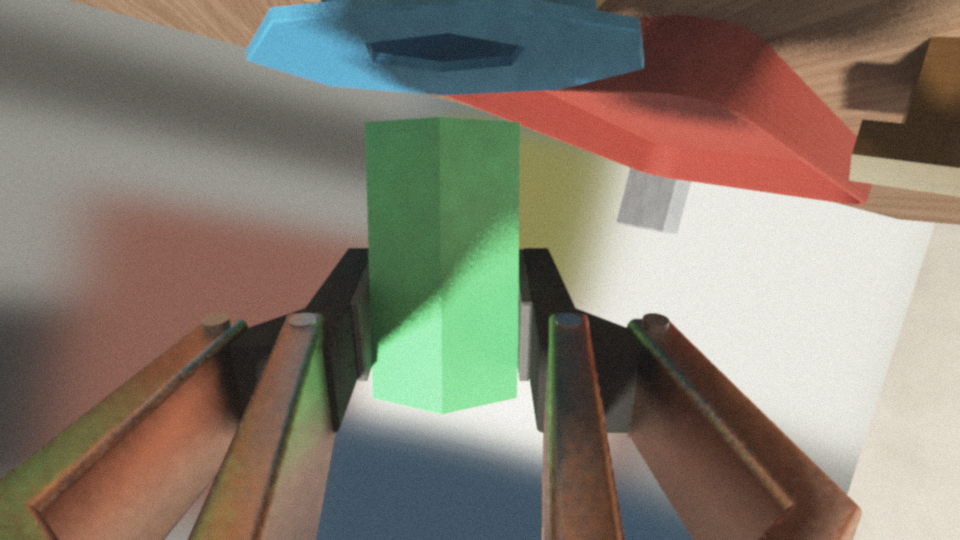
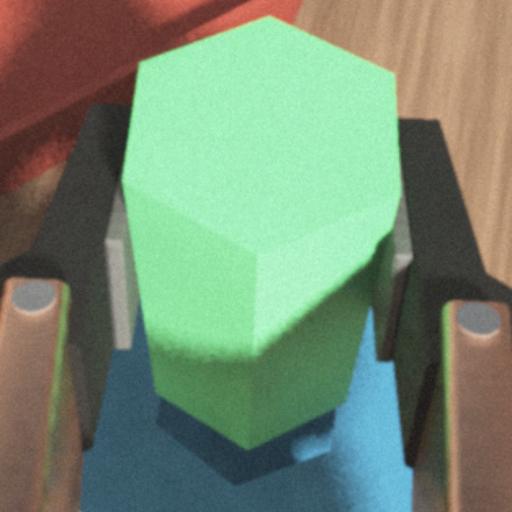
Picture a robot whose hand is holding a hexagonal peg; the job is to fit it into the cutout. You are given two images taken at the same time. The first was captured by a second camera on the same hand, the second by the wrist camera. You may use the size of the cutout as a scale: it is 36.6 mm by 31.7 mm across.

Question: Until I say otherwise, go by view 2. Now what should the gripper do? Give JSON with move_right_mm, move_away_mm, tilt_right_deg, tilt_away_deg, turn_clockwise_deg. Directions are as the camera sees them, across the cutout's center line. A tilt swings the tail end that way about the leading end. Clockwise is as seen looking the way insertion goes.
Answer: {"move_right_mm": -0.1, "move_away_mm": -1.0, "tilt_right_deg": 0, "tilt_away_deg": 0, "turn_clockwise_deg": 6}
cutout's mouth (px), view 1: (444, 55)
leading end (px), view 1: (445, 126)
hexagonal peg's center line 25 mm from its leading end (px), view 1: (446, 240)
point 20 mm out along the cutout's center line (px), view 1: (445, 151)
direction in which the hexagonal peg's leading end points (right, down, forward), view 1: [0.00, -0.99, -0.14]
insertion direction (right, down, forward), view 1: [0.00, -0.99, -0.14]
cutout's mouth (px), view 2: (250, 389)
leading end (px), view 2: (253, 348)
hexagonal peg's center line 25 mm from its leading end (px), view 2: (256, 271)
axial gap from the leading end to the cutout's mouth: 14.7 mm
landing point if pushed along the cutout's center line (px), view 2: (251, 384)
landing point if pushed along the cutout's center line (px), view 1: (444, 56)
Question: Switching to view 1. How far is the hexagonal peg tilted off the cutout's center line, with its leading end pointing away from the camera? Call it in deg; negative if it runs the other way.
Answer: 0
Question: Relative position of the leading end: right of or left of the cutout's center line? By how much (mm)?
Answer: 0.1 mm left
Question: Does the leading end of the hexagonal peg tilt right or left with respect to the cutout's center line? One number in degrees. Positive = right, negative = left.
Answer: 0
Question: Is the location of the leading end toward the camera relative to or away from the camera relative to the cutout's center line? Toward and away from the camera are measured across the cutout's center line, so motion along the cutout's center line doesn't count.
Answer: away
